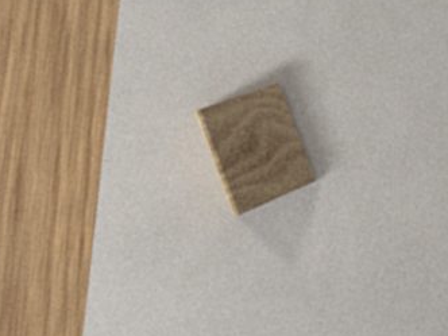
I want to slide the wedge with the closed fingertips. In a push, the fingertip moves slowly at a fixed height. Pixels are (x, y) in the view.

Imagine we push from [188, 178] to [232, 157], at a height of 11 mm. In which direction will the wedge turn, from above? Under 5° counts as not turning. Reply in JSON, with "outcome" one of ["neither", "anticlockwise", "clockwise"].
{"outcome": "neither"}

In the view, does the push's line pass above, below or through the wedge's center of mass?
Through it

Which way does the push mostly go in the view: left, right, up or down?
right
